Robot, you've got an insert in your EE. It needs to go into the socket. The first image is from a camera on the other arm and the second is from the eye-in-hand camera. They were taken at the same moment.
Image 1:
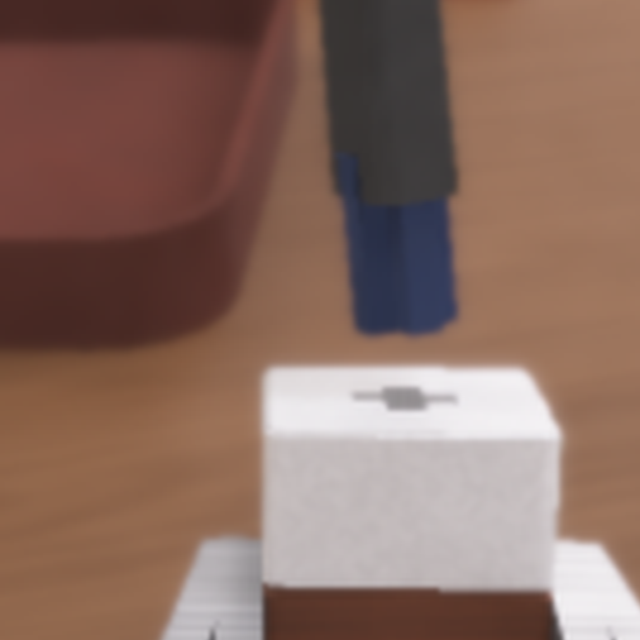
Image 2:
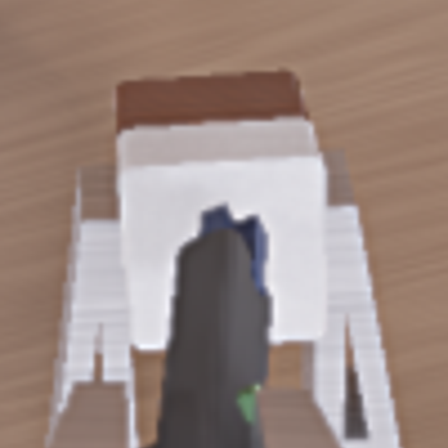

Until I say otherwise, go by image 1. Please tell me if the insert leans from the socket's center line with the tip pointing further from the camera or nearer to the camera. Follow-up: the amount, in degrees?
Further, 0.8 deg
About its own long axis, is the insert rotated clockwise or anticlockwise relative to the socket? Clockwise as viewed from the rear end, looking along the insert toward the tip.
Anticlockwise
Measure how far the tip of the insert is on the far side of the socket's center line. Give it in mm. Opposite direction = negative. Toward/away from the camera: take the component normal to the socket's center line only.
3.8
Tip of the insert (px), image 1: x=406, y=327
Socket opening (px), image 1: x=404, y=397
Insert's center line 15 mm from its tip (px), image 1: x=386, y=100
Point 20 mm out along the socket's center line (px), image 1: x=412, y=86
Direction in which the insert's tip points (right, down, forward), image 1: [0.11, 0.97, 0.22]
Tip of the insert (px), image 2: x=229, y=236
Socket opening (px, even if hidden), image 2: x=224, y=256
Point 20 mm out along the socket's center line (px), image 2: x=240, y=359
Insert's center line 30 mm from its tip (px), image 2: x=212, y=403
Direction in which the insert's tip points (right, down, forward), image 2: [0.16, -0.41, 0.90]
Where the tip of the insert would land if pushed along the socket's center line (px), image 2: x=226, y=218
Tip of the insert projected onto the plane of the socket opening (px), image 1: x=404, y=384
